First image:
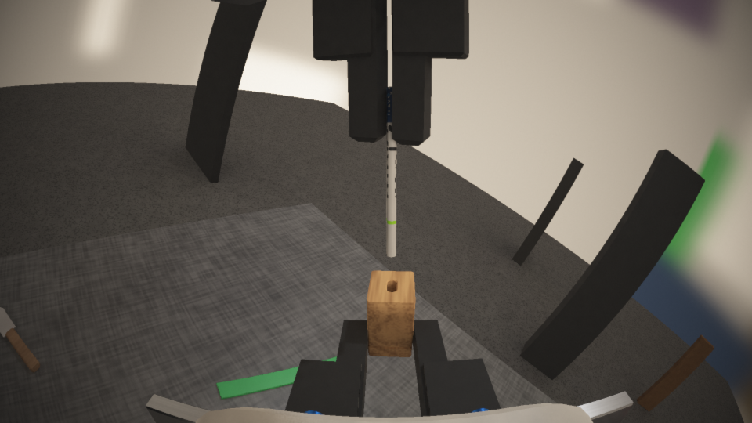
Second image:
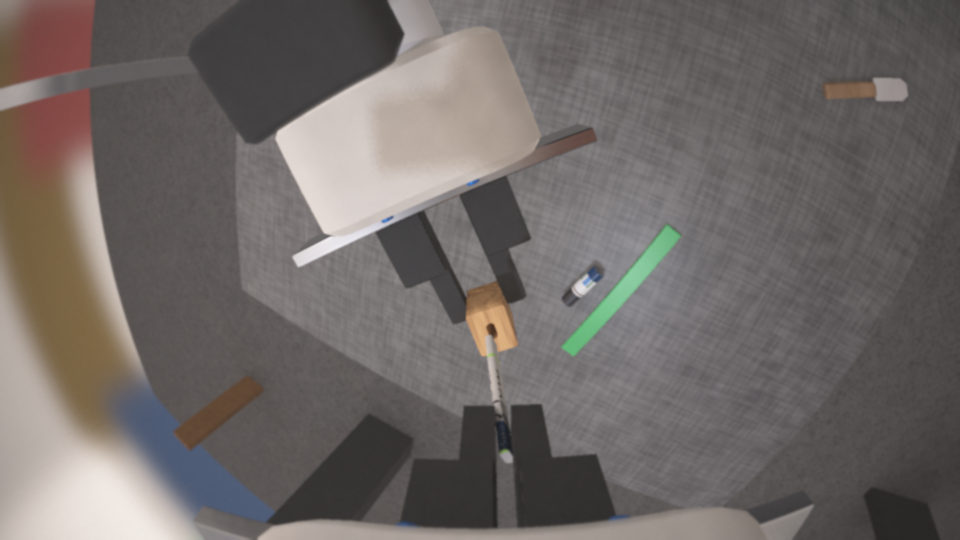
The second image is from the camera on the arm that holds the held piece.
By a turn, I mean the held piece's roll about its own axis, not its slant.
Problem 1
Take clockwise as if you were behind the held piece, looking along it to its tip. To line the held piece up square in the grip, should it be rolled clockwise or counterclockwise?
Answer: clockwise
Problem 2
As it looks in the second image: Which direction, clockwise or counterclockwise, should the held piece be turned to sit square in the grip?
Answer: clockwise
